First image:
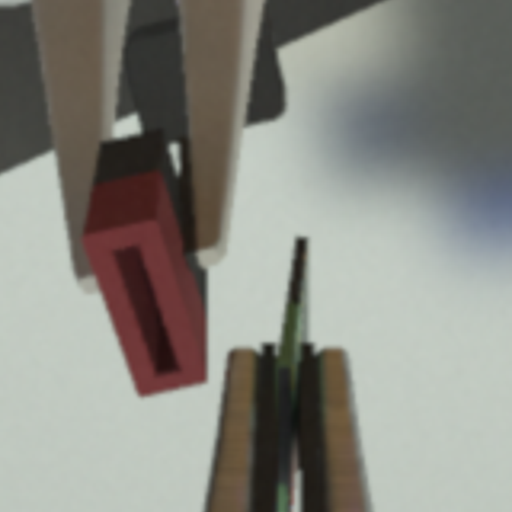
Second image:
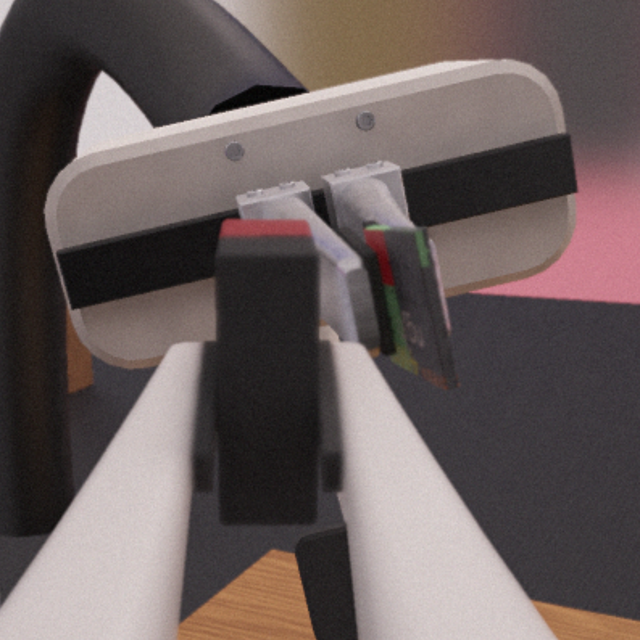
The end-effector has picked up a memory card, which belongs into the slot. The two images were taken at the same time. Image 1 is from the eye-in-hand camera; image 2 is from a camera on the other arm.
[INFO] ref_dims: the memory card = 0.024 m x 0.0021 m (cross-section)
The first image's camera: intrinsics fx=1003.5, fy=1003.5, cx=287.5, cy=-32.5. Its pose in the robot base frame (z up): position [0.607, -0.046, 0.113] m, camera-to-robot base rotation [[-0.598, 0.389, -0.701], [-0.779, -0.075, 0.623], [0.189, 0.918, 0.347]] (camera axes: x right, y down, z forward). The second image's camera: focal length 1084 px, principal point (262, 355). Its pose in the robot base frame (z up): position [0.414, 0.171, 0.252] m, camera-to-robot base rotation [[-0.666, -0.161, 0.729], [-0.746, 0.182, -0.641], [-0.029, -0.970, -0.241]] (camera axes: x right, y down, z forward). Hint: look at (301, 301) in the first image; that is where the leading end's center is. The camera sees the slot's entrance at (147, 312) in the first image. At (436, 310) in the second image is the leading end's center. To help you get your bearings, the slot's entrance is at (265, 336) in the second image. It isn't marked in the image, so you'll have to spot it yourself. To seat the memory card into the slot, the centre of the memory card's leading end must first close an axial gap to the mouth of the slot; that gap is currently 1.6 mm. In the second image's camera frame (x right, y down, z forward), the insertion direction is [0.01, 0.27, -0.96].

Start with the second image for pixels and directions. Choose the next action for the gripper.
Swing the memory card's back end 7° to the right and 8° toward the top of the picture, pivoting on its leading end. Twist it 12° anticlockwise, as seen from its back end. Shift the memory card 24.9 mm to the left and 3.5 mm toward the bottom of the picture. Then push it straight in.

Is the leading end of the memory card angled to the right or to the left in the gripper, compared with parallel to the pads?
right
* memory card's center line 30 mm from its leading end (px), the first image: (285, 432)
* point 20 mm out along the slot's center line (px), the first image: (139, 407)
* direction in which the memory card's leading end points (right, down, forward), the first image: [0.09, -0.26, 0.96]
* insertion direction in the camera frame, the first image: [-0.07, -0.37, 0.93]
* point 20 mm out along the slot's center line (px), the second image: (264, 305)
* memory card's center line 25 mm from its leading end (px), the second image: (393, 297)
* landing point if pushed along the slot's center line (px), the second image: (438, 312)
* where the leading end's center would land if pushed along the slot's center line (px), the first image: (301, 295)
